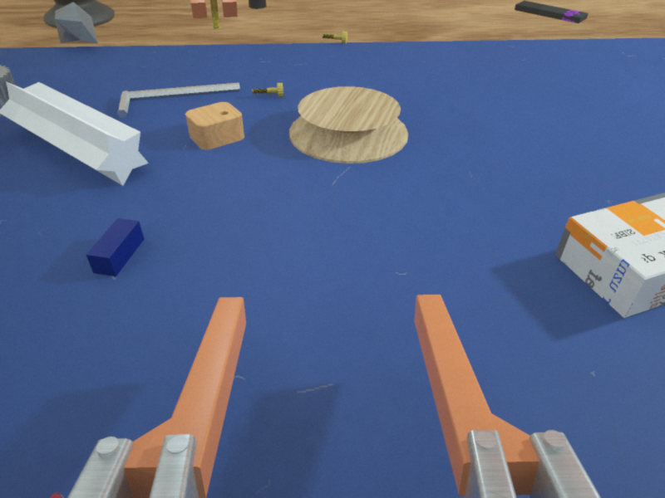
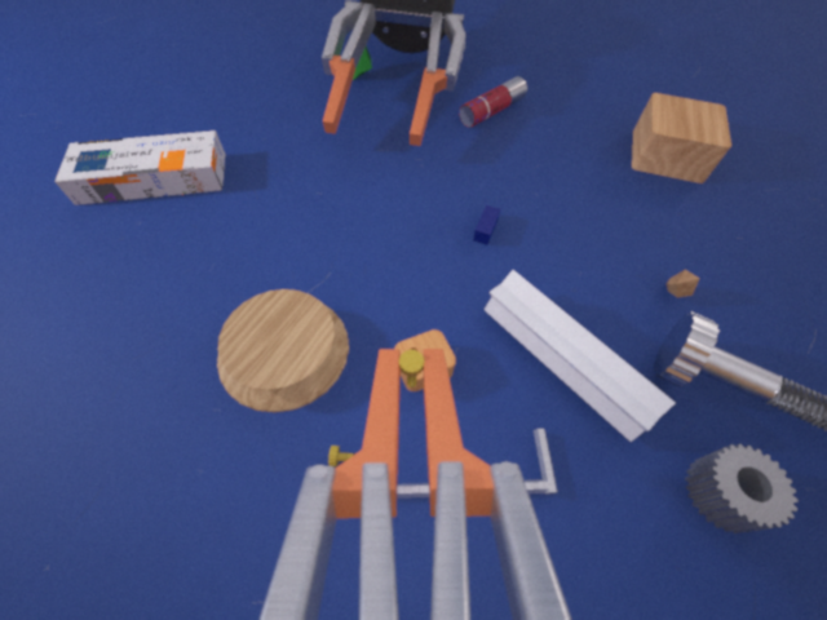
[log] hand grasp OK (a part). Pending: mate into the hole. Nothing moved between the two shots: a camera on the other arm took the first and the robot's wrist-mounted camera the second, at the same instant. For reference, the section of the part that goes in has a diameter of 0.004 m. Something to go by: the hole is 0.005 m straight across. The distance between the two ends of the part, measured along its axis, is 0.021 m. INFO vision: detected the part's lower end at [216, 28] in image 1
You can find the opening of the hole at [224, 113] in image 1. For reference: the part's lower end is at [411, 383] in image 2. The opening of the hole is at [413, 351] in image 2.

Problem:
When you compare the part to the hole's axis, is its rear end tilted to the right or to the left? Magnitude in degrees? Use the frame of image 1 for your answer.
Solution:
Right, 1°
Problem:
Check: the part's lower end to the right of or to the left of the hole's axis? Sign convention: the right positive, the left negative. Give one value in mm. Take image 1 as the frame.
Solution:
2
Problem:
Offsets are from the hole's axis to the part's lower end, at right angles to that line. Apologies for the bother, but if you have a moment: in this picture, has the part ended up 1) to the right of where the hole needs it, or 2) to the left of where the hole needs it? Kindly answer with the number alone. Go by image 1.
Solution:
1
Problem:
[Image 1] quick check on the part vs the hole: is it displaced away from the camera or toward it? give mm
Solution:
away from the camera, 34 mm
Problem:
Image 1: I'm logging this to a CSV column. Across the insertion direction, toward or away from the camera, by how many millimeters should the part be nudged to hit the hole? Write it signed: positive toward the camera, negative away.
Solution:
34
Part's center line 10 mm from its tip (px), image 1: [214, 10]
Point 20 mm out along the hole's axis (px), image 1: [219, 79]
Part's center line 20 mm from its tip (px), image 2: [411, 361]
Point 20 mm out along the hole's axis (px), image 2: [414, 332]
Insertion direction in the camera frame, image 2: [-0.02, 0.54, 0.84]
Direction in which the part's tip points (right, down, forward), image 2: [0.00, 0.55, 0.83]
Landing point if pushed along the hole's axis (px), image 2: [410, 413]
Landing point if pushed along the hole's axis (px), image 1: [224, 89]
